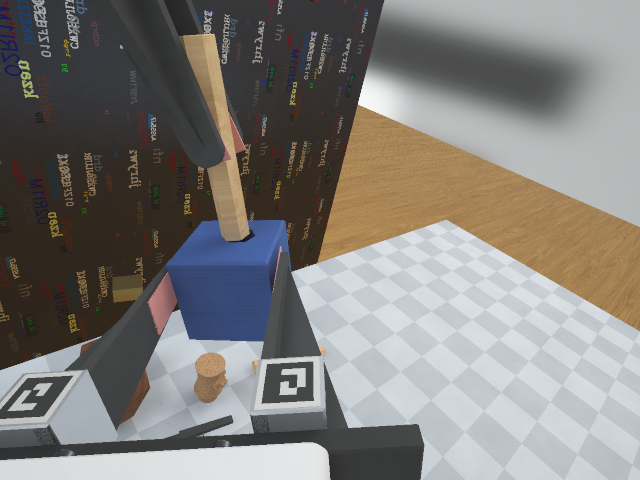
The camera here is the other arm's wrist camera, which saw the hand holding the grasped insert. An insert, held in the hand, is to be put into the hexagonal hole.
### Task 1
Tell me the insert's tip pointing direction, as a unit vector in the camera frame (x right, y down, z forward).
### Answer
[0.06, 0.87, 0.49]
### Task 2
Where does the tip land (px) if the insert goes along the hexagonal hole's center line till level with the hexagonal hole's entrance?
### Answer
(236, 236)
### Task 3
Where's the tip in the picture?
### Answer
(235, 235)
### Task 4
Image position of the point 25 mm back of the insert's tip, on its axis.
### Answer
(225, 182)
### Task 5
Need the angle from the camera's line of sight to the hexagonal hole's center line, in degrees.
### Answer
63
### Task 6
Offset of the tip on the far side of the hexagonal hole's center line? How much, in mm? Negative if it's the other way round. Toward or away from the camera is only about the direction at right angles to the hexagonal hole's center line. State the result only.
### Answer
0
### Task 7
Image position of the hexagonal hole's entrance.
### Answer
(241, 235)
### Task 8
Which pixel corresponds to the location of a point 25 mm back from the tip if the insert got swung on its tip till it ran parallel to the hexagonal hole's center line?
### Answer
(225, 182)
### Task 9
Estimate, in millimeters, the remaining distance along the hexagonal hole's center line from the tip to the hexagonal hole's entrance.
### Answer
1 mm
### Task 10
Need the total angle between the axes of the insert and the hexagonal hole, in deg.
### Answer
0
